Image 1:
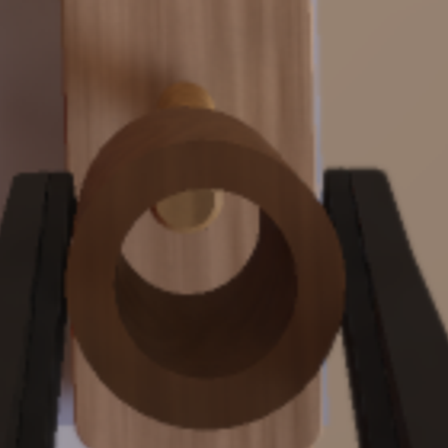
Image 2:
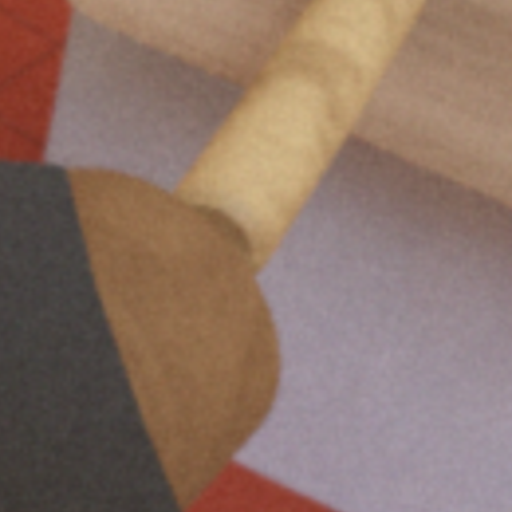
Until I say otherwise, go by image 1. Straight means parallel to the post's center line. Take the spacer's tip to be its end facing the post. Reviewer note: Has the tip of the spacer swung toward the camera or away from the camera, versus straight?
The tip has swung 7° away from the camera.
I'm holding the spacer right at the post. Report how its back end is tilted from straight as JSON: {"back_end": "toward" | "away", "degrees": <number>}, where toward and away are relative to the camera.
{"back_end": "toward", "degrees": 7}
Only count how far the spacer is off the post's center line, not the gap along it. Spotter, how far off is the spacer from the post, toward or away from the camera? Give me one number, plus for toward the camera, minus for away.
+1.2 mm
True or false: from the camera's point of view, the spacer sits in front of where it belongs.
True
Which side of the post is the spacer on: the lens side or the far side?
the lens side
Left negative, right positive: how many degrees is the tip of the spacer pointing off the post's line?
-4°
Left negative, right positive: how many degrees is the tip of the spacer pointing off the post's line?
-4°
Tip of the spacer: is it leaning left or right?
Left.
